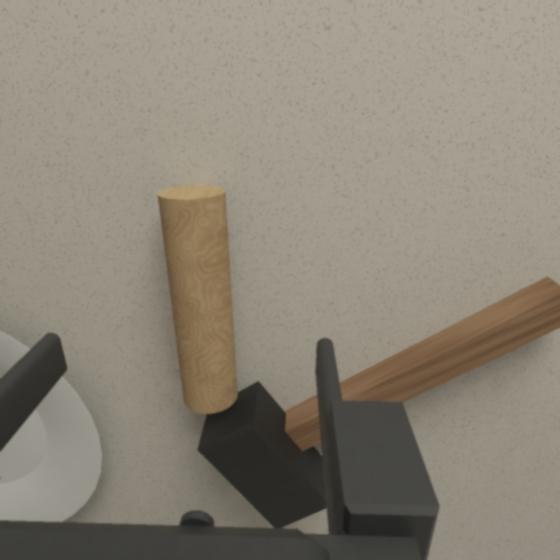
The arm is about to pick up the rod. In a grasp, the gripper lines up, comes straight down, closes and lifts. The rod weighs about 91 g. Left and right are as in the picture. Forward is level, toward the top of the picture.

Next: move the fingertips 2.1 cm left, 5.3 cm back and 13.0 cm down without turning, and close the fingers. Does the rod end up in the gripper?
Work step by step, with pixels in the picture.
Open fingertips: [151, 306] and [269, 308]
Their height above the table: 1.3 cm
Way in: clear.
The fingers overlap it by 2.4 cm from their tips.
Width at the pads: 3.6 cm
Once gripped, the pads press on it head-on.
Weight: about 91 g
Center of mass: [202, 304], 0.5 cm horizontally from the middle of where it's gripped
The pads can hold that.
Answer: Yes
